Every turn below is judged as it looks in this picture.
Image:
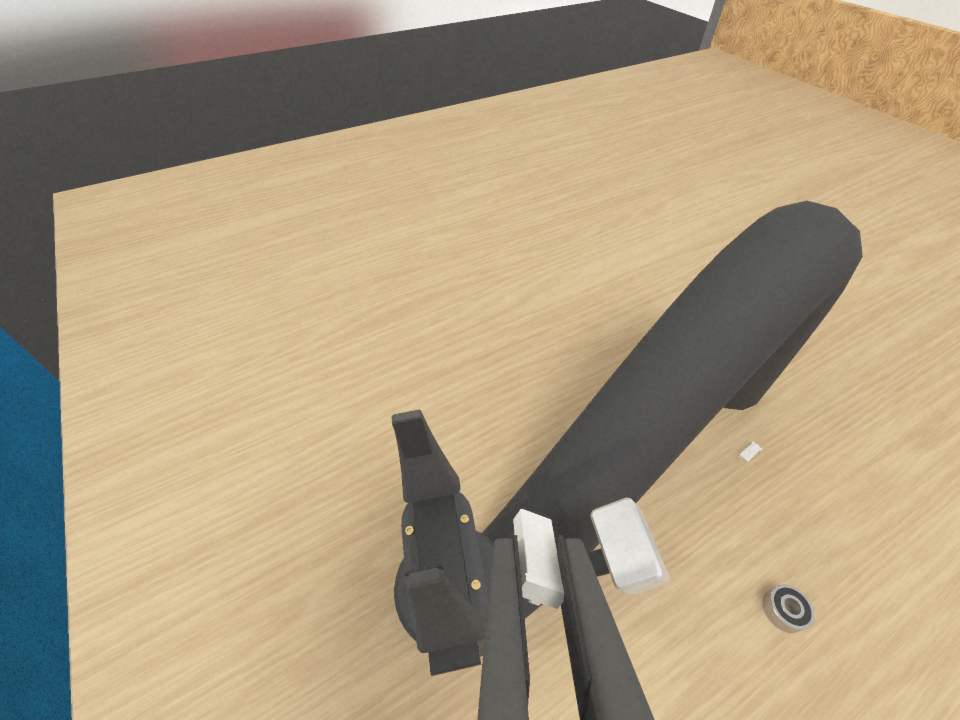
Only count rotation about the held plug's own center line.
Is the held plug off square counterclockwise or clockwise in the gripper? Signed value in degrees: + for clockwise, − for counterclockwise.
26
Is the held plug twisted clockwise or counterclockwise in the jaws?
clockwise
